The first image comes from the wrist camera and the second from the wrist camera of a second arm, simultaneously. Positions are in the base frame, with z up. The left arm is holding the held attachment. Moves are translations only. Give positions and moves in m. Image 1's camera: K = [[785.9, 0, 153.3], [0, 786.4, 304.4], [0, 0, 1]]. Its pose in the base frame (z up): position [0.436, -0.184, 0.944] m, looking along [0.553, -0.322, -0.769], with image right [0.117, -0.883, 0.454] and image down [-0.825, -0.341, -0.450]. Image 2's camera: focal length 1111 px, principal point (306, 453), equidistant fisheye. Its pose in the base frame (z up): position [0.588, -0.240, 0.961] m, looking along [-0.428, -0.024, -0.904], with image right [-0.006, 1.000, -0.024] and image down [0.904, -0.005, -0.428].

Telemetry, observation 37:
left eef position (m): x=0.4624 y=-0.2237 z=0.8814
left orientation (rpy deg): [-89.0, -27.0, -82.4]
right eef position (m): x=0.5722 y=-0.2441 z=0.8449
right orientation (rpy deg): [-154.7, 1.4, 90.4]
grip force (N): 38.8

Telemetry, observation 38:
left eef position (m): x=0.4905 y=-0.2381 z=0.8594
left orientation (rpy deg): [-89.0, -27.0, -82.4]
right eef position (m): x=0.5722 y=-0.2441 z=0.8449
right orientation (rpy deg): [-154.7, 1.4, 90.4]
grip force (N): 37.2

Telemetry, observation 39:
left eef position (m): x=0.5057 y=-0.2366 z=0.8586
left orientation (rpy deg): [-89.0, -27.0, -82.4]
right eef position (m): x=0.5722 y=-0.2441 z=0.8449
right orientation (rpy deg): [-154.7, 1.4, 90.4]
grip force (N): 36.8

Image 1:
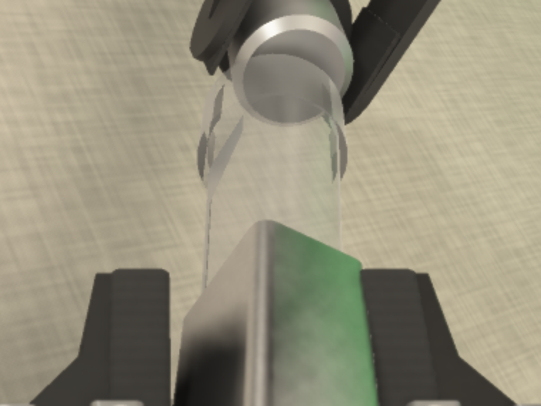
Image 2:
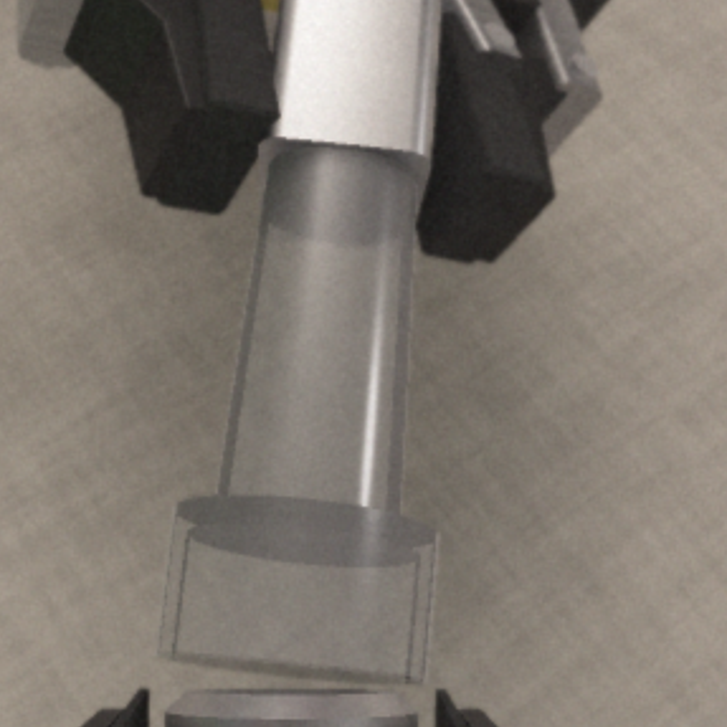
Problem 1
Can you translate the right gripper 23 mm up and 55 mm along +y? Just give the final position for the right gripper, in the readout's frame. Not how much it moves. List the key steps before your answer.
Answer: Now at x=0.5722 y=-0.2441 z=0.8449
Move by x=0.0000 y=0.0550 z=0.0230
x: 0.5722 + 0.0000 = 0.5722
y: -0.2441 + 0.0550 = -0.1891
z: 0.8449 + 0.0230 = 0.8679
Answer: x=0.5722 y=-0.1891 z=0.8679
